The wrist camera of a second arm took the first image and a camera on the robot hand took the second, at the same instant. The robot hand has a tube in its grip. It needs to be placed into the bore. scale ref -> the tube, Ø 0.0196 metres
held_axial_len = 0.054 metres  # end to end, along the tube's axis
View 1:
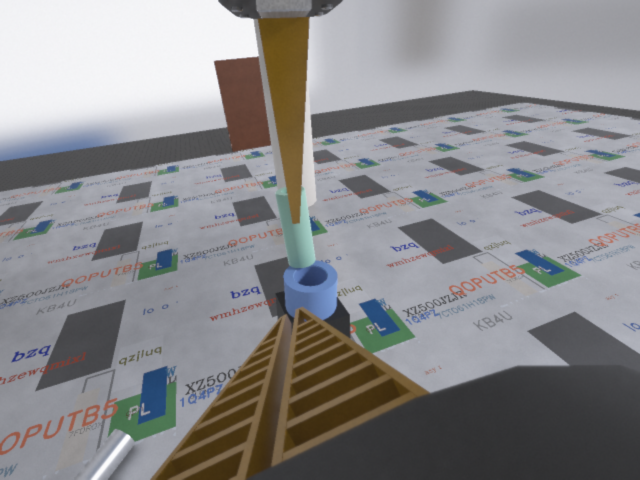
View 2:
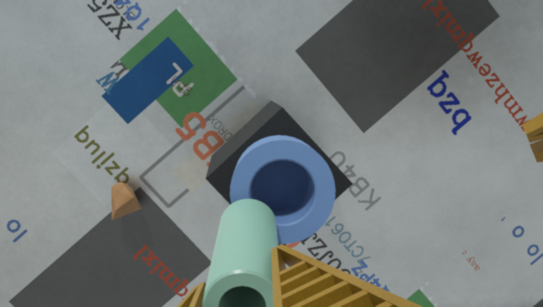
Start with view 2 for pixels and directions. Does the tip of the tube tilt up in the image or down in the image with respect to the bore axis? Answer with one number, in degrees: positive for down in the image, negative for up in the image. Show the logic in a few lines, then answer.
Tip at (248, 225)
50 mm back along its center line: (242, 300)
If it were straight, that would be at (244, 274)
The difference has a component of 26.1 px down in the image
At about 3.89 px/mm, that's 26.1 / 3.89 = 6.7 mm
Its back end leans asin(6.7 / 50) = 8° that way, so its tip points up in the image
Answer: -8
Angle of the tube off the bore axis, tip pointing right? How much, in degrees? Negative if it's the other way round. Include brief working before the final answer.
Tip at (248, 225)
50 mm back along its center line: (242, 300)
If it were straight, that would be at (244, 274)
The difference has a component of 1.9 px left
At about 4.03 px/mm, that's 1.9 / 4.03 = 0.5 mm
Its back end leans asin(0.5 / 50) = 1° that way, so its tip points right
Answer: +1
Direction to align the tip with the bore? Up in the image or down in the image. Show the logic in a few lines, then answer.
Tip at (248, 225), bore at (282, 192)
Gap along the axis ≈ 1.5 mm
Pushed straight in, it lands at (248, 224)
Its miss has a component of 31.8 px down in the image
Scale that way ≈ 2.82 px/mm
Offset = 31.8 / 2.82 = 11.3 mm
Answer: Up
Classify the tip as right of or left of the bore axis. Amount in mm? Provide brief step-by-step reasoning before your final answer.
Tip at (248, 225), bore at (282, 192)
Gap along the axis ≈ 1.5 mm
Pushed straight in, it lands at (248, 224)
Its miss has a component of 34.5 px left
Scale that way ≈ 2.86 px/mm
Offset = 34.5 / 2.86 = 12.1 mm
Answer: 12.1 mm left
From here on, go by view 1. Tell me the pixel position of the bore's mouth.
(310, 275)
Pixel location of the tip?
(302, 260)
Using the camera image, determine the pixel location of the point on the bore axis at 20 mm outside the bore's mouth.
(310, 250)
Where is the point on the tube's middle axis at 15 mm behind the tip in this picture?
(298, 242)
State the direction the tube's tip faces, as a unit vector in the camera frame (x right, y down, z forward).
[0.13, 0.88, 0.46]
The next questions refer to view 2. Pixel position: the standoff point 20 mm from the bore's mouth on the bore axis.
(286, 204)
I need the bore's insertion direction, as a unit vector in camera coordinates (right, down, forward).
[-0.03, -0.10, 0.99]
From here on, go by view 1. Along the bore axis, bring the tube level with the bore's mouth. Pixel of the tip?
(302, 262)
